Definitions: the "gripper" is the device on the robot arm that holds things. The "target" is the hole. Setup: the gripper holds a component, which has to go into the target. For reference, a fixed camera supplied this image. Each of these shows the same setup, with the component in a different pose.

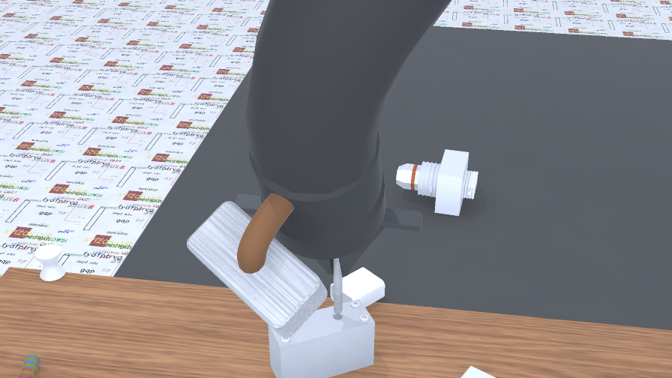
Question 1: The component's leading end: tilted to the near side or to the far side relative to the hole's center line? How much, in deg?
0.0 deg

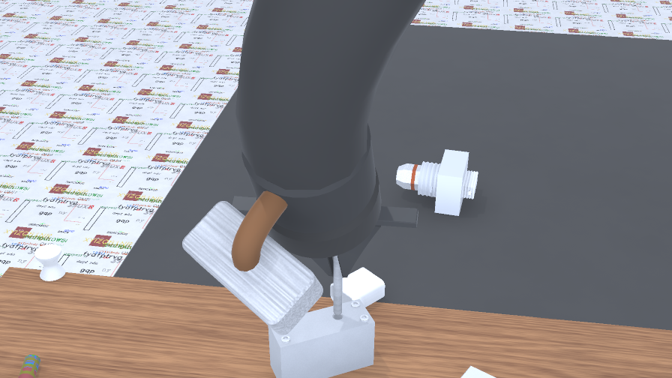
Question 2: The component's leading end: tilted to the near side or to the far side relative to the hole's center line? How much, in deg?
0.3 deg to the far side

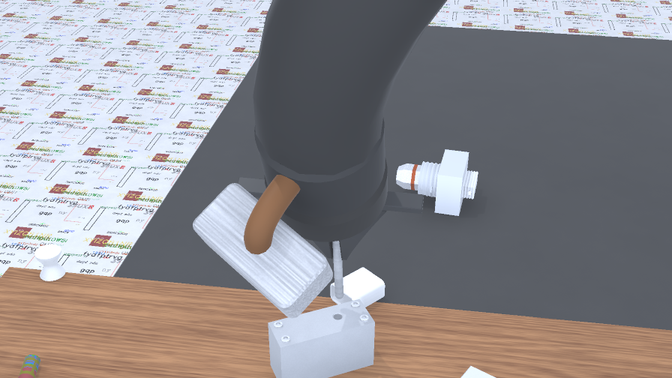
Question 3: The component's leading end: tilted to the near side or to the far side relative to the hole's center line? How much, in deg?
1.5 deg to the near side

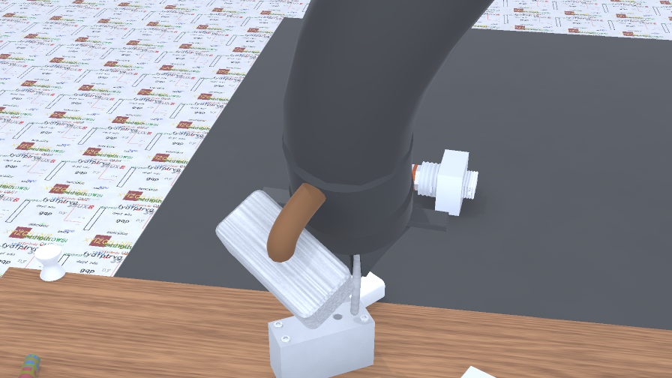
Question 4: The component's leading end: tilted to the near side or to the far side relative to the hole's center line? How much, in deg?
1.6 deg to the near side

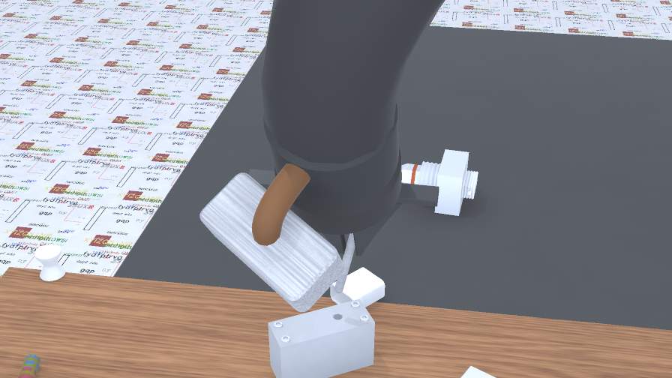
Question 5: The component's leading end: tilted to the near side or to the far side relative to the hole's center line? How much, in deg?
1.6 deg to the far side

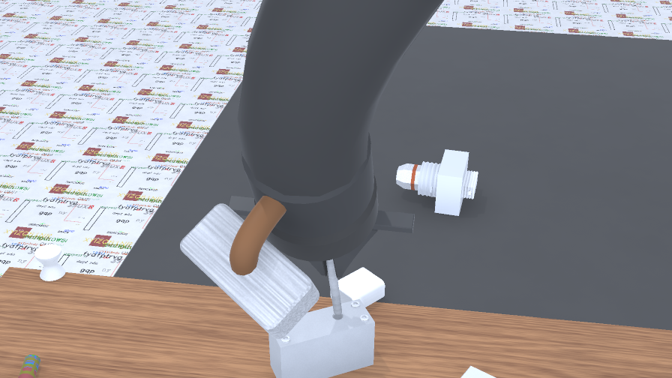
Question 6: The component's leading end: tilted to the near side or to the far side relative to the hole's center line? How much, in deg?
0.8 deg to the near side

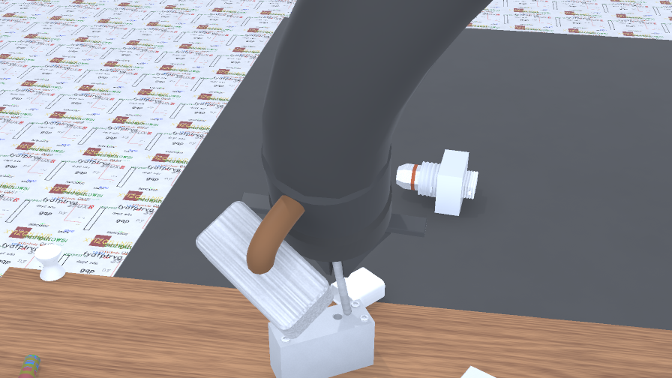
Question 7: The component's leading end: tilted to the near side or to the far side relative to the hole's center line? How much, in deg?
1.8 deg to the near side

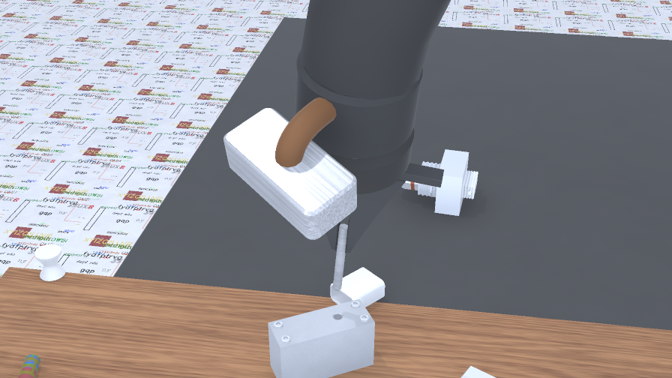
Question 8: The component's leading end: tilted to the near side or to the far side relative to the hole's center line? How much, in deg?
1.5 deg to the far side
